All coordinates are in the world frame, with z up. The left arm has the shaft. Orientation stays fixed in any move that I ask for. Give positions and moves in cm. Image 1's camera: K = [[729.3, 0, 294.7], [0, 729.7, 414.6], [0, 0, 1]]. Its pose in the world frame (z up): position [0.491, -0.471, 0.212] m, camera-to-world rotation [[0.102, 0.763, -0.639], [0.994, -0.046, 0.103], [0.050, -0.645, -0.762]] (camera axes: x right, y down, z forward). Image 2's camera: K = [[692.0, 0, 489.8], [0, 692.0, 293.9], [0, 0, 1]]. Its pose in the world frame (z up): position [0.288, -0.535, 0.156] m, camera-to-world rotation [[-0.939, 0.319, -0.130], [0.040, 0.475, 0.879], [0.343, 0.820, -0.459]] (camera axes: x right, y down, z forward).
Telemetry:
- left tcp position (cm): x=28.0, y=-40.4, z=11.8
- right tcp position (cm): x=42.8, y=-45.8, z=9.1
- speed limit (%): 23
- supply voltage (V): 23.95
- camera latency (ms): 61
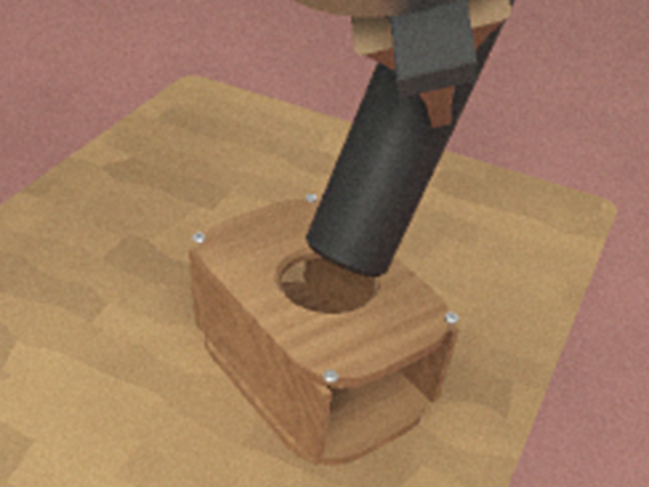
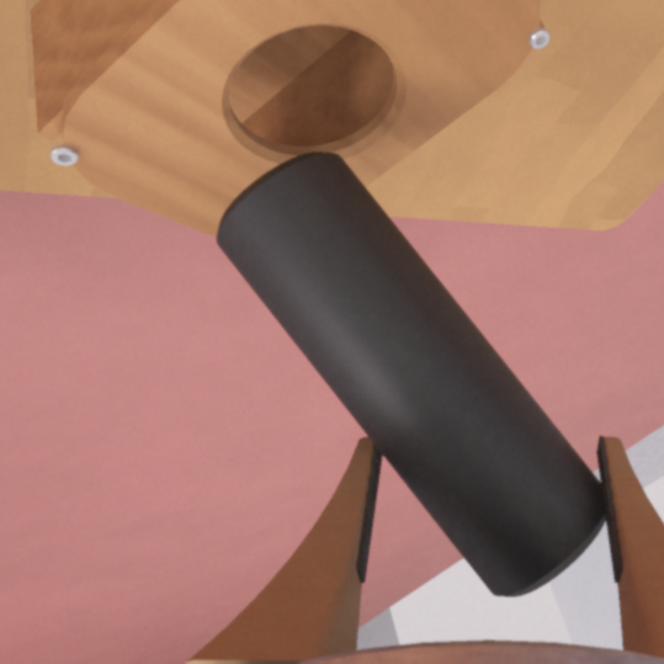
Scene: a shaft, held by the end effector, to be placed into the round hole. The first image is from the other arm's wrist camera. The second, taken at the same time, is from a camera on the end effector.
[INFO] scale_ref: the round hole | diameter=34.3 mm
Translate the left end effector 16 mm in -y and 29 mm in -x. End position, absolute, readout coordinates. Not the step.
x=25.1, y=-42.0, z=11.8
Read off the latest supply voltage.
23.95 V
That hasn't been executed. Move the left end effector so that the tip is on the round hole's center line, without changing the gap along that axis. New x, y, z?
x=26.7, y=-40.6, z=11.8
